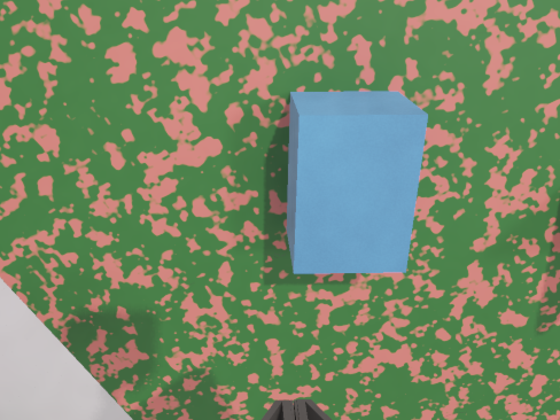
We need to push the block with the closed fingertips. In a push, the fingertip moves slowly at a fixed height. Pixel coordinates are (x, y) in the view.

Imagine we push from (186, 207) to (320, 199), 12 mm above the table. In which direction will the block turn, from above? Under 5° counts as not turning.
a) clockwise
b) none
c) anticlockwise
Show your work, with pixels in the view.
In the view, it goes mostly right.
The center of mass is at (347, 180). Projected to the push's height, it's at (343, 174).
The push's line passes below the center of mass.
Pushing right, below the center of mass, turns it counterclockwise.
Answer: c
